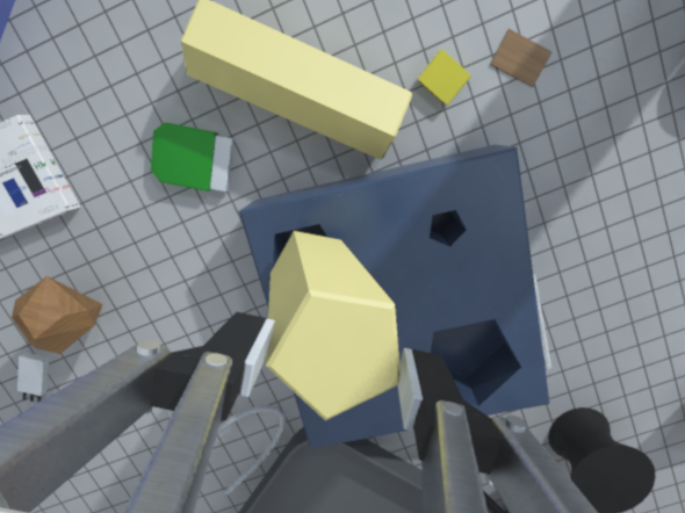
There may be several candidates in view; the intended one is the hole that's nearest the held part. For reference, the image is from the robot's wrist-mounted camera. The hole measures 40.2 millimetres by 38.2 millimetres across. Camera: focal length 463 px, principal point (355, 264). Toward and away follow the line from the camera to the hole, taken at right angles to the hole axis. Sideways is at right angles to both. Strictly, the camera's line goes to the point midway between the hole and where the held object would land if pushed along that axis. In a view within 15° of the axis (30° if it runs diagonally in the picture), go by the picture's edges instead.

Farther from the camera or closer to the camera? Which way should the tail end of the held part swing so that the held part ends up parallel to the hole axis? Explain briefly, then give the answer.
Leading end at (311, 266)
50 mm back along its center line: (319, 292)
If it were straight, that would be at (298, 301)
The difference has a component of 14.9 px closer to the camera
At about 2.27 px/mm, that's 14.9 / 2.27 = 6.6 mm
Its tail end leans asin(6.6 / 50) = 8° that way, so its leading end points farther from the camera
Answer: Farther
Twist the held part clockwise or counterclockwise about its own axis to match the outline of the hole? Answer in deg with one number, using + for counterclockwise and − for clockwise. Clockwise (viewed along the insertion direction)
26
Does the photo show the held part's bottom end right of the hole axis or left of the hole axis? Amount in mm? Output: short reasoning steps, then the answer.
Leading end at (311, 266), hole at (305, 259)
Gap along the axis ≈ 12.5 mm
Pushed straight in, it lands at (313, 260)
Its miss has a component of 8.2 px right
Scale that way ≈ 1.86 px/mm
Offset = 8.2 / 1.86 = 4.4 mm
Answer: Right, 4.4 mm
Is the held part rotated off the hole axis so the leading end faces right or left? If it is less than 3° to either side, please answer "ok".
Left
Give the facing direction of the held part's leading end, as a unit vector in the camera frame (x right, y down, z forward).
[-0.16, -0.21, 0.96]
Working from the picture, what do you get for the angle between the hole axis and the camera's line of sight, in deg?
17°
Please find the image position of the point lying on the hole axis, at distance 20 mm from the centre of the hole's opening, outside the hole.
(300, 269)
